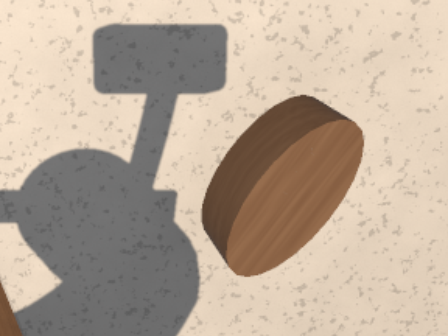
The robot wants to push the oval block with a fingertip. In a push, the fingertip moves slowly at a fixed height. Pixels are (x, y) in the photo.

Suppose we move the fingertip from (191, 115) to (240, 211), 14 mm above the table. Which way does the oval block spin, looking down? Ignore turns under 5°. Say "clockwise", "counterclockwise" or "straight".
counterclockwise
